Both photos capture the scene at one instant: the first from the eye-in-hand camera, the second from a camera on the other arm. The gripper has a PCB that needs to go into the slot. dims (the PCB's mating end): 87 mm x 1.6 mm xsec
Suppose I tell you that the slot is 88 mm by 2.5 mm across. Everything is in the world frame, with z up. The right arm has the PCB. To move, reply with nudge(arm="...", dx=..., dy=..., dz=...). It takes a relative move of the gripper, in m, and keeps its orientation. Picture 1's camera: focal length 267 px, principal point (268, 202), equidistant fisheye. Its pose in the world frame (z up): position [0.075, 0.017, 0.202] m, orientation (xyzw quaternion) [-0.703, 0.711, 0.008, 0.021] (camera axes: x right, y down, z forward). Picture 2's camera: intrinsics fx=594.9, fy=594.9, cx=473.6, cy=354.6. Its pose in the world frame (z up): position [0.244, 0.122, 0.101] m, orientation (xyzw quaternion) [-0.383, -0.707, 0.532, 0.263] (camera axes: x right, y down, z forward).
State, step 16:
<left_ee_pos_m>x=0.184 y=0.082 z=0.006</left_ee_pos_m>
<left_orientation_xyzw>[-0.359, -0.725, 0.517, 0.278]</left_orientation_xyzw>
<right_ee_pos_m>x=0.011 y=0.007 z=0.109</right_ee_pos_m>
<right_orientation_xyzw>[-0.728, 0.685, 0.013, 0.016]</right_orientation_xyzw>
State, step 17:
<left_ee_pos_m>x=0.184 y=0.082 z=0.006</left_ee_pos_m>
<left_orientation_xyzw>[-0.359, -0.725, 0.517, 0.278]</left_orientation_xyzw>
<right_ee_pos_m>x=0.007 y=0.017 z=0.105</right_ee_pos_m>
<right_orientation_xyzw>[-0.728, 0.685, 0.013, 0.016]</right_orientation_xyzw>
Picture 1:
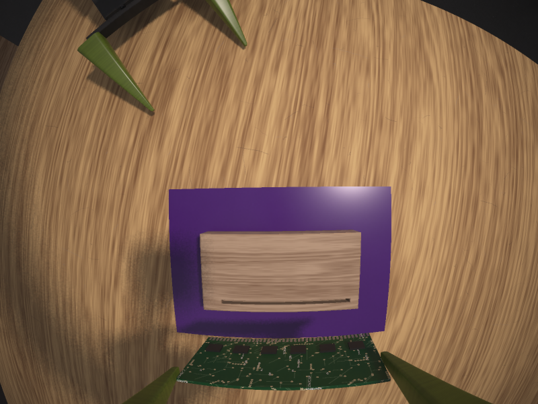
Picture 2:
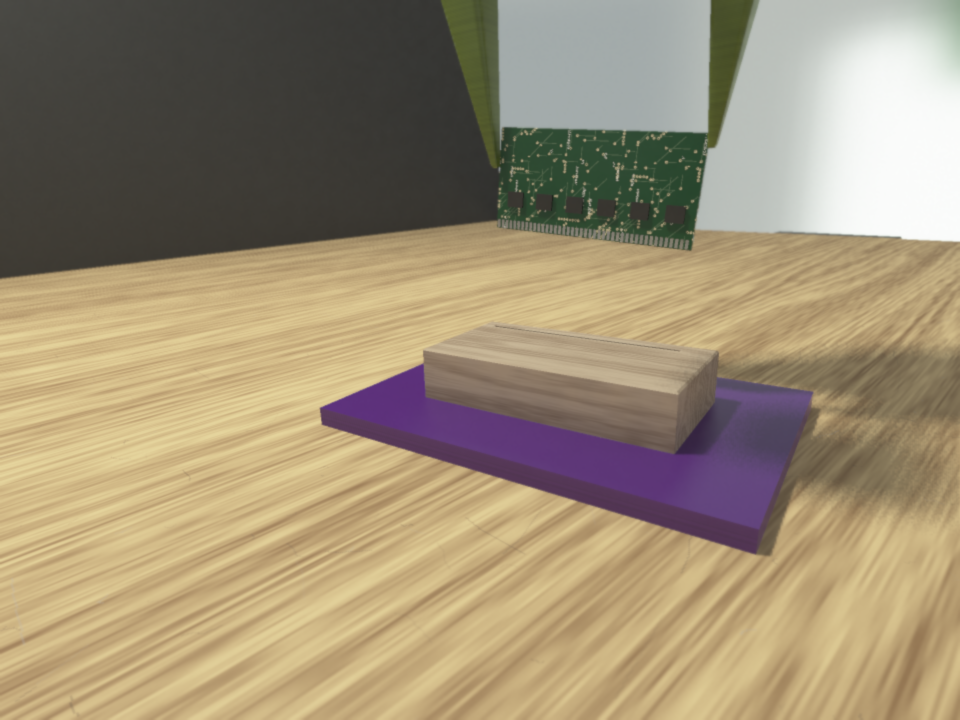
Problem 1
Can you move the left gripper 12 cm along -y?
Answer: nudge(arm="left", dx=0.000, dy=-0.120, dz=0.000)

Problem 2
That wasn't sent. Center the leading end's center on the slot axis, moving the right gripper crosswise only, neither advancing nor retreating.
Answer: nudge(arm="right", dx=0.006, dy=0.000, dz=0.000)
